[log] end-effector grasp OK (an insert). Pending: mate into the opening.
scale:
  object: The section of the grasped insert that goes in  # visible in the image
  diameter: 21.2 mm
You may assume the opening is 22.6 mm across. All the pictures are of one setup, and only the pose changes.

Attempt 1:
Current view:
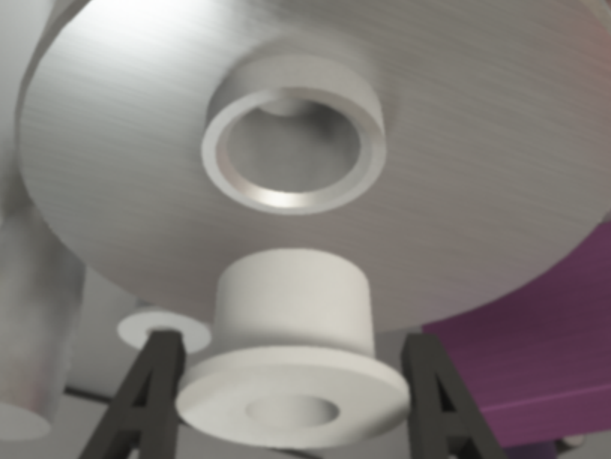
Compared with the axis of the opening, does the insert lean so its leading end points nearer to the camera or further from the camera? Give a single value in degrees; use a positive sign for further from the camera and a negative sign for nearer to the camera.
0.0
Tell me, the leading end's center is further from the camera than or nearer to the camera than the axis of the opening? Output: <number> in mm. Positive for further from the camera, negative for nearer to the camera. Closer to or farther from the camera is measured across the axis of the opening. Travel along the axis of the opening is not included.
0.0
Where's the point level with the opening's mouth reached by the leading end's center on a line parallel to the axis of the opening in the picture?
[293, 158]
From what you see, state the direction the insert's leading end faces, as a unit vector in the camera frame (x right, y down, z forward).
[0.03, -0.79, 0.61]

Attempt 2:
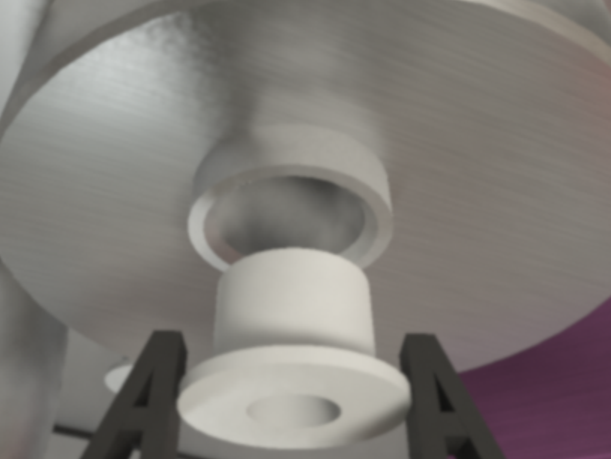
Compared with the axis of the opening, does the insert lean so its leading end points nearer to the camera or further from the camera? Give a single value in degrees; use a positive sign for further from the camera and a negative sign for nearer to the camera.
0.3
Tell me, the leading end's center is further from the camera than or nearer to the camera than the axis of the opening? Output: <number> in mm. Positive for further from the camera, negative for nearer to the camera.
0.5
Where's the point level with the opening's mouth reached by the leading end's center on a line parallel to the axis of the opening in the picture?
[292, 235]
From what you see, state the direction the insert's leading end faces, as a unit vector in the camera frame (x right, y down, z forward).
[0.02, -0.79, 0.62]
